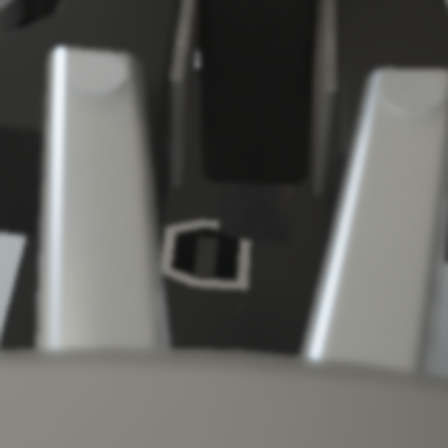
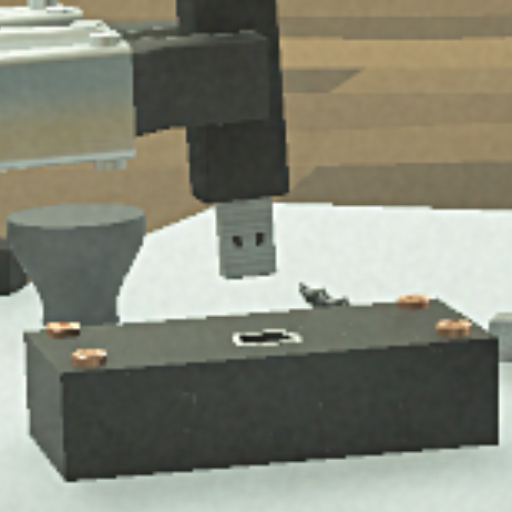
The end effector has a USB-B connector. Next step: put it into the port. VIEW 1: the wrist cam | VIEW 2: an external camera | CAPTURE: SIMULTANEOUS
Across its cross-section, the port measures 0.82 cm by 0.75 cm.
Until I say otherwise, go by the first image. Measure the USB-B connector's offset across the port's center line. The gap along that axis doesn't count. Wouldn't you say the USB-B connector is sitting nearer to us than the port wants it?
Yes

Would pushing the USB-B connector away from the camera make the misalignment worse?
No

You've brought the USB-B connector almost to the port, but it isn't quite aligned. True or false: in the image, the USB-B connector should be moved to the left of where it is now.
True

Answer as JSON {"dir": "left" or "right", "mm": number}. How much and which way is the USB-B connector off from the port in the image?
{"dir": "right", "mm": 5.0}
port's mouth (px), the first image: [206, 253]
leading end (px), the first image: [255, 214]
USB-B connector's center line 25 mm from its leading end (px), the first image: [259, 41]
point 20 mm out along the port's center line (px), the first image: [211, 129]
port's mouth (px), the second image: [264, 338]
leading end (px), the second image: [246, 274]
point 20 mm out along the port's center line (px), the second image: [261, 209]
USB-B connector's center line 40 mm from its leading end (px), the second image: [226, 8]
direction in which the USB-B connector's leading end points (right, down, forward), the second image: [0.09, 0.95, 0.30]
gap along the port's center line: 11.2 mm
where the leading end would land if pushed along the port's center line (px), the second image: [248, 346]
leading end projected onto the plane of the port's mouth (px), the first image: [250, 280]
